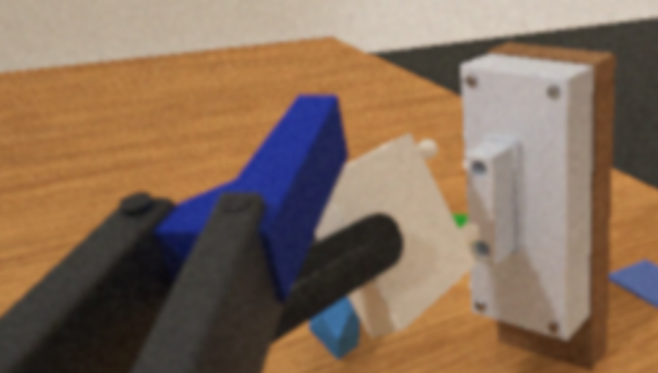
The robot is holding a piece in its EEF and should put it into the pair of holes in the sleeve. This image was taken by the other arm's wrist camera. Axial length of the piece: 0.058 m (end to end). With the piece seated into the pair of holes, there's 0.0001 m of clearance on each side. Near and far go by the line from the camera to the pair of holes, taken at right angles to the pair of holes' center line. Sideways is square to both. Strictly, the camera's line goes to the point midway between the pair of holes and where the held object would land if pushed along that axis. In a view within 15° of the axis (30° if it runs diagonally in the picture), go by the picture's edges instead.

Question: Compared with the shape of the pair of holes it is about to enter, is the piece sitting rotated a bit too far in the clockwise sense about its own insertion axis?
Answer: No
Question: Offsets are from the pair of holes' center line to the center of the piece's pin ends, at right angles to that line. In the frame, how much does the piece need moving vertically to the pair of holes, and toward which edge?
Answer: 12 mm, toward the bottom edge
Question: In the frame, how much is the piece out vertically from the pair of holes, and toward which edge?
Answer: 12 mm, toward the top edge
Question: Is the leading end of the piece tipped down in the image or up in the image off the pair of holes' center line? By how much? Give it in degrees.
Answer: 3 deg up
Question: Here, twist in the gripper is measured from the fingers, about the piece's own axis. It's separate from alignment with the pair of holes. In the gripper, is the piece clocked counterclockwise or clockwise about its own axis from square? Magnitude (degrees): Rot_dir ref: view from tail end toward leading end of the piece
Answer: 5 deg counterclockwise
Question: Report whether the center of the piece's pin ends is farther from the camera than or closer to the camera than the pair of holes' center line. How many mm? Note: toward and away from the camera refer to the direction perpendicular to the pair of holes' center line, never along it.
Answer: 9 mm closer
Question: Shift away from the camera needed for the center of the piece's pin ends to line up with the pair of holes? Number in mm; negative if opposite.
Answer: 9
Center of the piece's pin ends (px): [451, 189]
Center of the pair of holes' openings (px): [480, 210]
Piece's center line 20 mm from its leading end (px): [420, 211]
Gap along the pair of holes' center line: 17 mm
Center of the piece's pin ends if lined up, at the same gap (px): [454, 227]
